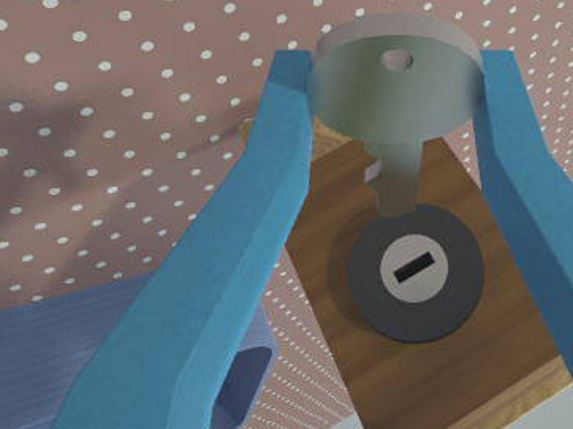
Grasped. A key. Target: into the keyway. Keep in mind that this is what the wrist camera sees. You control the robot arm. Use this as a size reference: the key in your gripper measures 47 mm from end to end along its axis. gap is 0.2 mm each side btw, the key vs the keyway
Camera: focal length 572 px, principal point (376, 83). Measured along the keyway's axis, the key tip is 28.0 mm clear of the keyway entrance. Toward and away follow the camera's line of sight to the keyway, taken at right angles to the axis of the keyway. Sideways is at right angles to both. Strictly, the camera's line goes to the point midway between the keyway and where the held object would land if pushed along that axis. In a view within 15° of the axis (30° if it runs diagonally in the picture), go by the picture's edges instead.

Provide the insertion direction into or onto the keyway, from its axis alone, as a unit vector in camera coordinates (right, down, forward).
[0.18, 0.58, 0.80]
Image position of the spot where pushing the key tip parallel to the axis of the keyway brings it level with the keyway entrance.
(411, 262)
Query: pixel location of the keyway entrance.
(414, 267)
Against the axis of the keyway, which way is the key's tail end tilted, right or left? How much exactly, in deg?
Right, 10.8 deg
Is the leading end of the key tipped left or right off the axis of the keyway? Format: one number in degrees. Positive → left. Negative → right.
+10.8
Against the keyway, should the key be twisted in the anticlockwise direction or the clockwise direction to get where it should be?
anticlockwise
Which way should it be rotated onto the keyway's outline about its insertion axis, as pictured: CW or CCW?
CCW
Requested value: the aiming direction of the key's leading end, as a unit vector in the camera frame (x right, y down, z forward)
[0.00, 0.62, 0.78]
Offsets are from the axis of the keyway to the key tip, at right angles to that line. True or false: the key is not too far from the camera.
False
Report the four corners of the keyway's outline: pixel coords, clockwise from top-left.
(392, 272), (428, 250), (435, 262), (399, 284)
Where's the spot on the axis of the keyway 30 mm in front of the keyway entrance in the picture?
(391, 212)
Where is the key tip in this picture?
(389, 210)
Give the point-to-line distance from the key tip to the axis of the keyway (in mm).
1.3 mm
